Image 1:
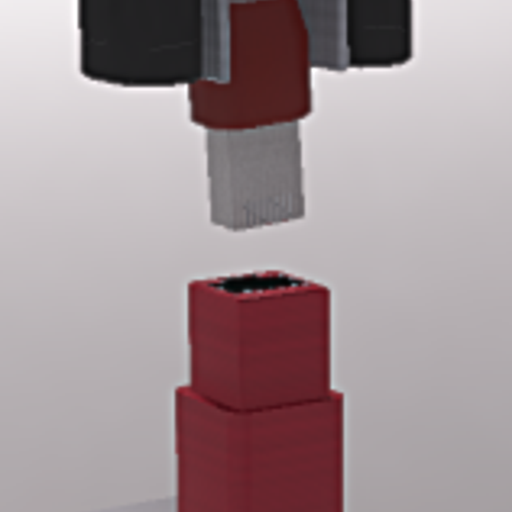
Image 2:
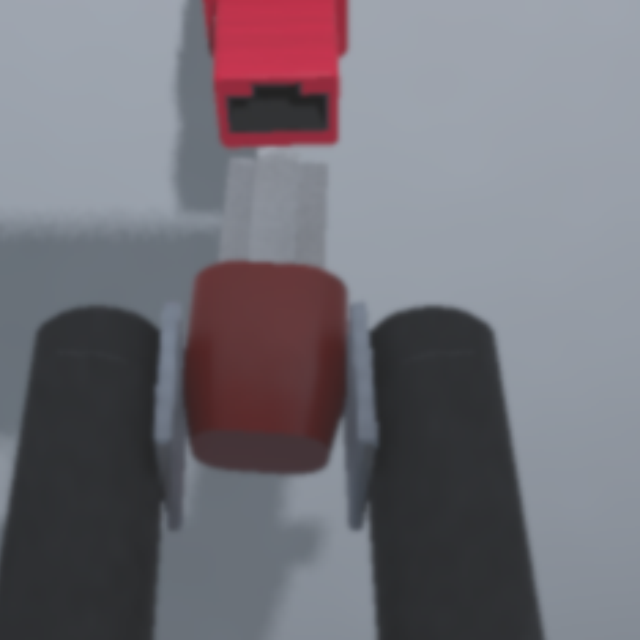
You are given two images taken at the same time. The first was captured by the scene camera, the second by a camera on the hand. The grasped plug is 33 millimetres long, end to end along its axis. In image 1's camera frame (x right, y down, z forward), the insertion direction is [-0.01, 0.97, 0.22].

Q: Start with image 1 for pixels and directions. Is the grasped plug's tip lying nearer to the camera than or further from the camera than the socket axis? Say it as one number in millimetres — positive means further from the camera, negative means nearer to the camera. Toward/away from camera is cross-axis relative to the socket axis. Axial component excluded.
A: 0

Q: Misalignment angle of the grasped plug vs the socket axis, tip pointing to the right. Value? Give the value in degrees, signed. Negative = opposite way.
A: 3.2

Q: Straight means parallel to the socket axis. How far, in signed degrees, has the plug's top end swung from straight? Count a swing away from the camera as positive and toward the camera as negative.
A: -2.3°

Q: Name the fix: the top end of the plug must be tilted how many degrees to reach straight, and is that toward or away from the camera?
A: 2.3 degrees away from the camera
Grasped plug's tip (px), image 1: [258, 221]
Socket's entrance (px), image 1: [258, 284]
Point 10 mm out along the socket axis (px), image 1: [258, 216]
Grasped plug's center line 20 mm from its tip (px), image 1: [249, 84]
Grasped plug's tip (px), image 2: [278, 174]
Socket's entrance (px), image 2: [278, 113]
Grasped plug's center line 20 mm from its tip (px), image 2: [267, 332]
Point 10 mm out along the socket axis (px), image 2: [278, 180]
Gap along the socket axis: 9 mm
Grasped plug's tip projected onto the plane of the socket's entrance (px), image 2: [278, 113]
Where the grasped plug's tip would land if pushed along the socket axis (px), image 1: [258, 284]

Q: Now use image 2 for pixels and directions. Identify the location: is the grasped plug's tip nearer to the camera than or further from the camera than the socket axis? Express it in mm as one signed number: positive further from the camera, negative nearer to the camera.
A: 0
